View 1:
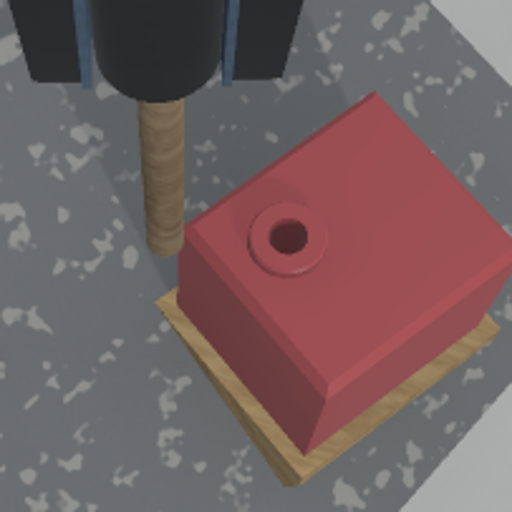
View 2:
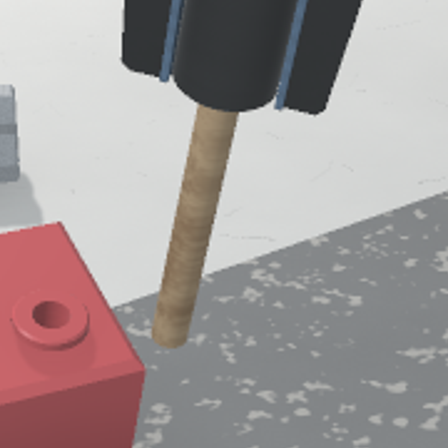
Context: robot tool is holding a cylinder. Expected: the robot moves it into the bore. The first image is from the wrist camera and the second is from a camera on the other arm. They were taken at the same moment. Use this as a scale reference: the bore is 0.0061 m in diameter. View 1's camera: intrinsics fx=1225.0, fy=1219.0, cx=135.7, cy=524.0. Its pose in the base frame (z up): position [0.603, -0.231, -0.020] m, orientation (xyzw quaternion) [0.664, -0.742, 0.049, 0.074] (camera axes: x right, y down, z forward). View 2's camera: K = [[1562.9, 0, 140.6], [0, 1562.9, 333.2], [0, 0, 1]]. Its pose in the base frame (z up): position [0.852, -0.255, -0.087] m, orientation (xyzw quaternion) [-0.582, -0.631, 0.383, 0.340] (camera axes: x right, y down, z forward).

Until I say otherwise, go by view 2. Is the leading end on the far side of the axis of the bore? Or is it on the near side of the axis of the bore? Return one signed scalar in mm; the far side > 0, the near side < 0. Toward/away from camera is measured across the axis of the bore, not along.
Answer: -2
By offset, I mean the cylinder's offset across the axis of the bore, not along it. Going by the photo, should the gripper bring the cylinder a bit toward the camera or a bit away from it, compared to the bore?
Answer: A bit away from the camera, 2 mm.
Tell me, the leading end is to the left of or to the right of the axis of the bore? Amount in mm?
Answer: right, 19 mm
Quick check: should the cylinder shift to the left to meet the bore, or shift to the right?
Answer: It should shift to the left.
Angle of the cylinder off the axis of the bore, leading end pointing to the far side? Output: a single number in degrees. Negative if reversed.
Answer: -1
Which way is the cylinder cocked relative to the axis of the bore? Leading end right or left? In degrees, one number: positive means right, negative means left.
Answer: -1
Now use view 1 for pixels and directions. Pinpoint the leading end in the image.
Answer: (165, 239)
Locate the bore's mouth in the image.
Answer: (288, 236)
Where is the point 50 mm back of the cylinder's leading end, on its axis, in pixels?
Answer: (158, 41)
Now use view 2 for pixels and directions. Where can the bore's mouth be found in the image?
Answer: (51, 314)
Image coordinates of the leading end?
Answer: (169, 335)
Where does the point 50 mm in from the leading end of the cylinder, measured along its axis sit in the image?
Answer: (226, 73)
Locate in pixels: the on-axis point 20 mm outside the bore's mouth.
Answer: (61, 219)
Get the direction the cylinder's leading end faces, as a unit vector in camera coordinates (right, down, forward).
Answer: [-0.14, 0.70, 0.70]
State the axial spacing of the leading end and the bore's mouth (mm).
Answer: 1 mm
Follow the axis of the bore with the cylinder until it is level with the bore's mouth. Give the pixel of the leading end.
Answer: (168, 340)
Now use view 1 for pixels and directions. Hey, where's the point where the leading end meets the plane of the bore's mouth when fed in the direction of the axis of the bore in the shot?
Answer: (165, 243)
